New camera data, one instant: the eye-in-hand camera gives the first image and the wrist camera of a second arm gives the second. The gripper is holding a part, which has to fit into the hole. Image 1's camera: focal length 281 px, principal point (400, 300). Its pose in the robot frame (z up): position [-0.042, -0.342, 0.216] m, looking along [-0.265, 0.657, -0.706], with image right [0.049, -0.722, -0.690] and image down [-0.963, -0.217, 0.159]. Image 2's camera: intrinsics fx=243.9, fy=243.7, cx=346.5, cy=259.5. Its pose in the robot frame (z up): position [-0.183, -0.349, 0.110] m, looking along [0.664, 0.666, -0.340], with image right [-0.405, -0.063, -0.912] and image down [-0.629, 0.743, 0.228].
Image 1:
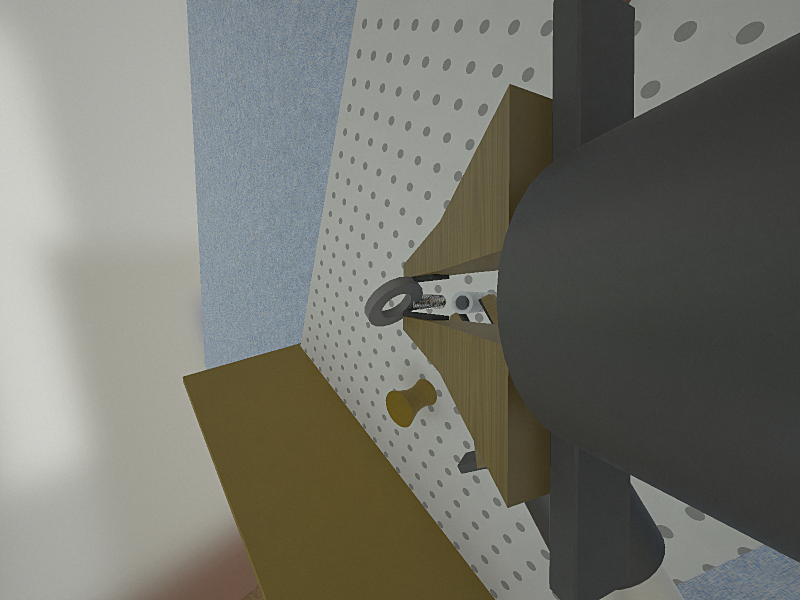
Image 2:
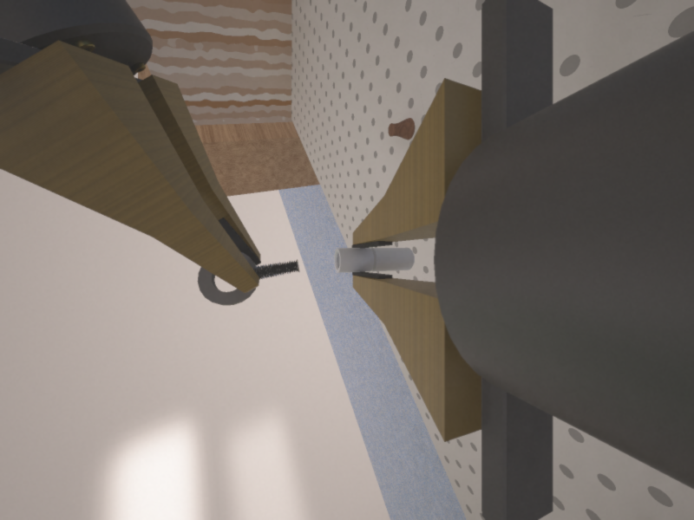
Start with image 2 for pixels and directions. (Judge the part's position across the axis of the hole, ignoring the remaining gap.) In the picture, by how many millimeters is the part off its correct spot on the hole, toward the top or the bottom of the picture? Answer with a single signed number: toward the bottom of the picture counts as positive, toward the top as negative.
+2.4 mm
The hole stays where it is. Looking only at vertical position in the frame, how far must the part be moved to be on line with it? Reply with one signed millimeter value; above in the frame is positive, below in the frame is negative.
+2.4 mm
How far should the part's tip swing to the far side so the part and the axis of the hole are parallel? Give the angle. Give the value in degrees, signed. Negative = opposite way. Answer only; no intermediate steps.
5
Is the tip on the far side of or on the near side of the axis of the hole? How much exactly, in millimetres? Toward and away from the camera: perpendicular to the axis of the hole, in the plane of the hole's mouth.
2.4 mm to the far side
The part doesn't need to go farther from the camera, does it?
No, it doesn't.
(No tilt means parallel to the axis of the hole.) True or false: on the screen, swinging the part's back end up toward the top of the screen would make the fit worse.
False
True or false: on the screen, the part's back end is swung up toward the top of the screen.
False
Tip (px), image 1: (440, 301)
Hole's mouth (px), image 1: (461, 302)
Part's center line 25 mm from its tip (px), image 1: (410, 302)
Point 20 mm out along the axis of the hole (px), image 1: (447, 303)
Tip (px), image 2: (298, 265)
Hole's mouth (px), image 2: (337, 260)
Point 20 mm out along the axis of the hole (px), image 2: (302, 261)
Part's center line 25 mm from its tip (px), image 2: (251, 273)
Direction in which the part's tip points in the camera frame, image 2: [0.96, -0.17, 0.21]
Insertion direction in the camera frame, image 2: [0.96, -0.02, 0.29]
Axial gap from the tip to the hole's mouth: 21.7 mm
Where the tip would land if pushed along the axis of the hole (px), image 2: (336, 264)
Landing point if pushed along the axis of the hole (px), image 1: (456, 301)
